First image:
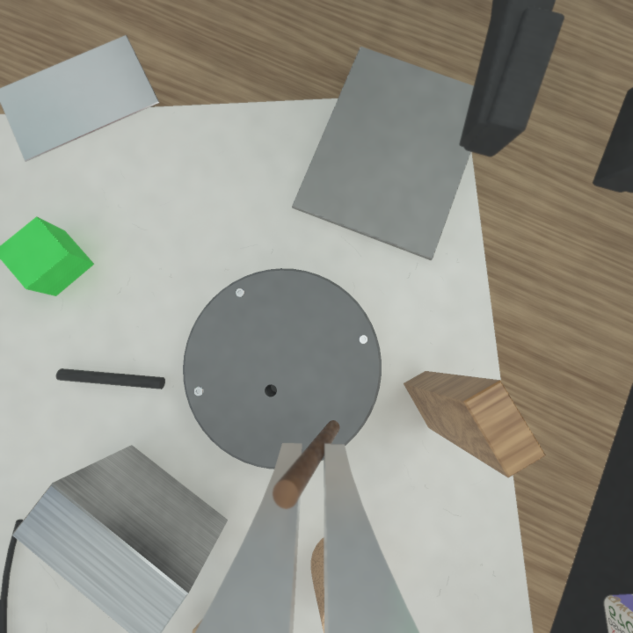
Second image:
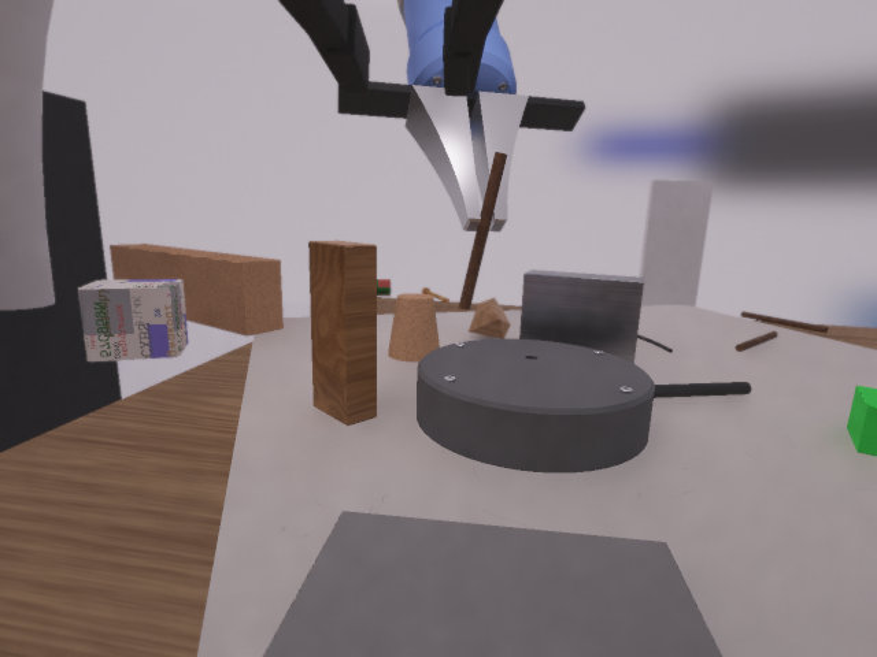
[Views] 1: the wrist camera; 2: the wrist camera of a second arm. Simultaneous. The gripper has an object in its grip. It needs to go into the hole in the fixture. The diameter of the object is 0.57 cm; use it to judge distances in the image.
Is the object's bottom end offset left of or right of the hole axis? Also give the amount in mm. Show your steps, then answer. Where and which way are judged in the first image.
Tip at [333, 427], hole at [270, 390]
Gap along the axis ≈ 22.0 mm
Pushed straight in, it lands at [330, 417]
Its miss has a component of 60.2 px right
Scale that way ≈ 1.96 px/mm
Offset = 60.2 / 1.96 = 30.7 mm
=> right, 30.7 mm
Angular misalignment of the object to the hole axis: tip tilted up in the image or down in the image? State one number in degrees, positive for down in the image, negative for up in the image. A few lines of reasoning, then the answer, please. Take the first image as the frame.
Tip at [333, 427]
50 mm back along its center line: [308, 461]
If it were straight, that would be at [343, 466]
The difference has a component of 3.5 px up in the image
At about 3.74 px/mm, that's 3.5 / 3.74 = 0.9 mm
Its back end leans asin(0.9 / 50) = 1° that way, so its tip points down in the image
=> 1
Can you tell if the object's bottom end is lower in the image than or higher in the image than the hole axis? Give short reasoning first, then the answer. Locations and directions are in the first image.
Tip at [333, 427], hole at [270, 390]
Gap along the axis ≈ 22.0 mm
Pushed straight in, it lands at [330, 417]
Its miss has a component of 26.9 px down in the image
Scale that way ≈ 2.02 px/mm
Offset = 26.9 / 2.02 = 13.3 mm
=> lower
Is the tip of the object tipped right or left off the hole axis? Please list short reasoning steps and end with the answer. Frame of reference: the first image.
Tip at [333, 427]
50 mm back along its center line: [308, 461]
If it were straight, that would be at [343, 466]
The difference has a component of 34.7 px left
At about 3.56 px/mm, that's 34.7 / 3.56 = 9.7 mm
Its back end leans asin(9.7 / 50) = 11° that way, so its tip points right
=> right
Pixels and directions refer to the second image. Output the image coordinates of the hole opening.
[531, 357]
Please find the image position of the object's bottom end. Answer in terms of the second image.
[464, 308]
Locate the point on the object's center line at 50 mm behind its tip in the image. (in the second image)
[489, 204]
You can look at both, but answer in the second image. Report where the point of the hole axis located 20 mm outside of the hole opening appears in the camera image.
[534, 316]
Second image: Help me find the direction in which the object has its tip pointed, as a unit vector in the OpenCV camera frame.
[-0.22, 0.96, 0.19]
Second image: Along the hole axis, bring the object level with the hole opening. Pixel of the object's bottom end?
[462, 352]
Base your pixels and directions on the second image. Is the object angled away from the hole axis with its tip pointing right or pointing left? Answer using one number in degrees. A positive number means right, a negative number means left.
-11
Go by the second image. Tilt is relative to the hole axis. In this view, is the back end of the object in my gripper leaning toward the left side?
No
